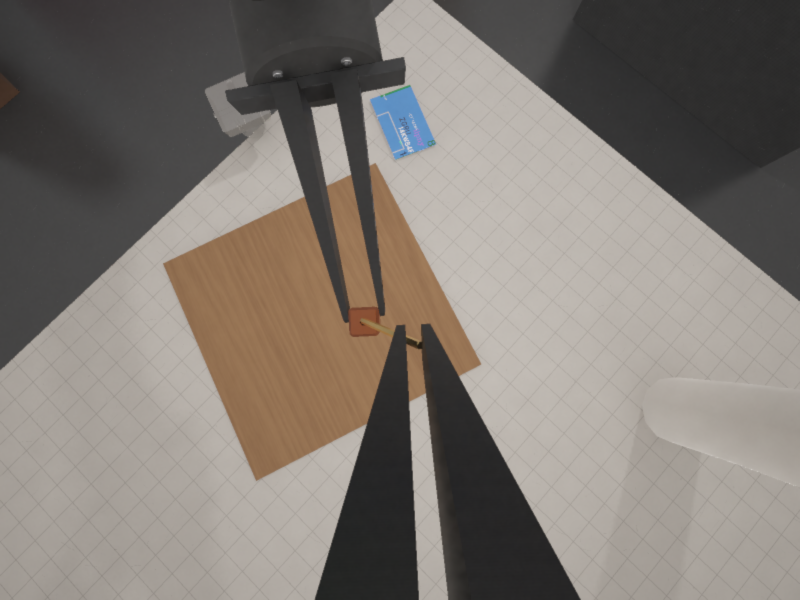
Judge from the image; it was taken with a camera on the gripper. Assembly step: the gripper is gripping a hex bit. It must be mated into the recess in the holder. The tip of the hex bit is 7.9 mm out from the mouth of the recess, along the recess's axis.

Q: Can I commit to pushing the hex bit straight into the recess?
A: No. Tilt the hex bit's tail end 21.2° to the left and 6.0° toward the top of the picture, pivoting on its leading end. Shift the hex bit 1.0 mm toward the bottom of the picture. Then guide it straight in.
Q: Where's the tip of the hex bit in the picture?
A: (363,320)
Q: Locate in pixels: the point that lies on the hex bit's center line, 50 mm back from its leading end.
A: (401,337)
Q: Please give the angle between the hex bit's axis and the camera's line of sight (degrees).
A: 18.8°
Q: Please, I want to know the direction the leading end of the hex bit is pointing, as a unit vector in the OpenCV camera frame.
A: [-0.38, -0.08, 0.92]
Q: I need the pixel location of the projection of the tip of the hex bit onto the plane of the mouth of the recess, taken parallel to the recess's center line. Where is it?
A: (364,320)
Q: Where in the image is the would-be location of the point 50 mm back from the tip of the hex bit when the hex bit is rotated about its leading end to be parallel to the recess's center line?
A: (353,324)
